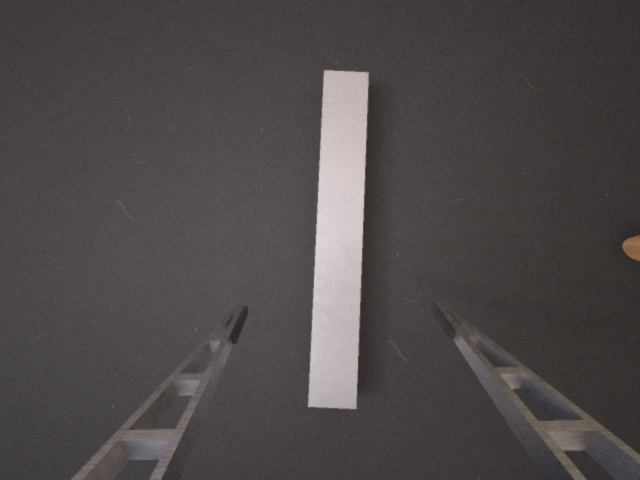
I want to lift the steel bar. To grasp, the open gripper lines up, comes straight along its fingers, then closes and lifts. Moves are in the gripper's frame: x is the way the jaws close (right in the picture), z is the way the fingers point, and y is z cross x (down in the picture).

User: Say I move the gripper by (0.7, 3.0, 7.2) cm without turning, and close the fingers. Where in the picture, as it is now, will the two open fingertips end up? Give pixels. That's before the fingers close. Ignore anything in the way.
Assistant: (284, 282) and (395, 280)

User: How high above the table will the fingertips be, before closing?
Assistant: 0.9 cm

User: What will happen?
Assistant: It swings in the fingers, since they grip too far from its center of mass.

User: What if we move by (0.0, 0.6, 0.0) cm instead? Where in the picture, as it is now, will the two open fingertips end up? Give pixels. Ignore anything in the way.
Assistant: (249, 318) and (428, 315)

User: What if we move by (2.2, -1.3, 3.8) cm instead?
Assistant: (296, 253) and (442, 250)

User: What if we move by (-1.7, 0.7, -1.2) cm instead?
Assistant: (208, 337) and (404, 334)

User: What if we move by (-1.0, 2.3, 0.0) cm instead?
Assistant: (235, 344) and (405, 340)

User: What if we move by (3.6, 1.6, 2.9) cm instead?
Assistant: (319, 299) and (462, 297)

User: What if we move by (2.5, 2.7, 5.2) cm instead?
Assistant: (303, 293) and (427, 291)

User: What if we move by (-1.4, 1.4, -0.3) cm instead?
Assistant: (222, 335) and (401, 332)

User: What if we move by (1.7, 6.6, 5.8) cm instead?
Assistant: (296, 328) and (408, 326)
